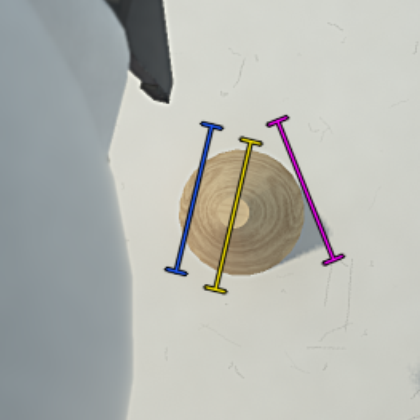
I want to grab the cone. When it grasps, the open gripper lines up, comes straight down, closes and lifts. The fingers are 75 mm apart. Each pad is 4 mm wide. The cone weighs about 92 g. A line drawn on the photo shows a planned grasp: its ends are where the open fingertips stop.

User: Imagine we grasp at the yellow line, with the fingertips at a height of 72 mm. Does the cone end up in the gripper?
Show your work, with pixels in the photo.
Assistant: Open fingertips: (215, 289) and (250, 141)
Way in: clear.
The fingers overlap it by 15 mm from their tips.
Width at the pads: 23 mm
Once gripped, the pads press on it about 20° from head-on.
Weight: about 92 g
Center of mass: (239, 212), 1 mm horizontally from the middle of where it's gripped
The pads can hold that.
Answer: Yes
